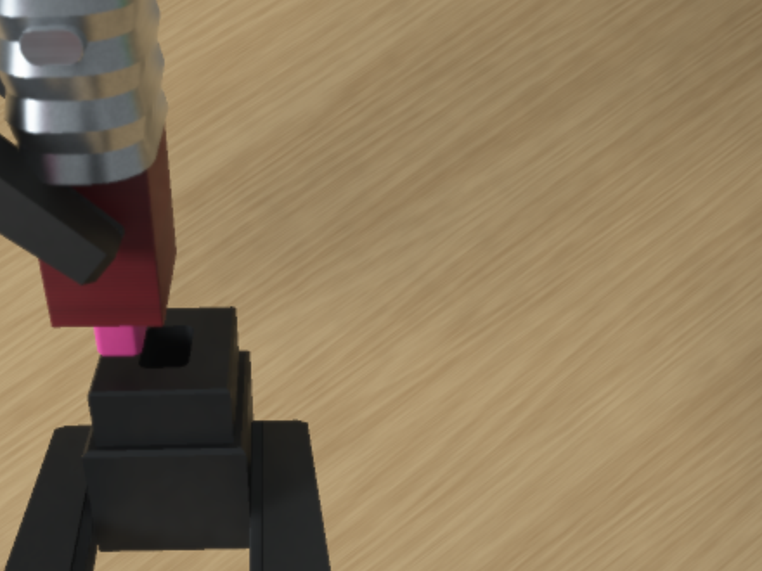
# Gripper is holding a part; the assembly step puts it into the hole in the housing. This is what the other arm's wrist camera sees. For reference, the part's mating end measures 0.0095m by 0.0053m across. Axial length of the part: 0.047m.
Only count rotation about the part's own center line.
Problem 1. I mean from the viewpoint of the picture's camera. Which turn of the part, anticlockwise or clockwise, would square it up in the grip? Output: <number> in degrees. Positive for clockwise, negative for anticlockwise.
0.0
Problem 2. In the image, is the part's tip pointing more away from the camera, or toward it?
away
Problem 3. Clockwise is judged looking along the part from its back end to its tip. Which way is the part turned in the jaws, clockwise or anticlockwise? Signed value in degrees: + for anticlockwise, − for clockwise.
0.0
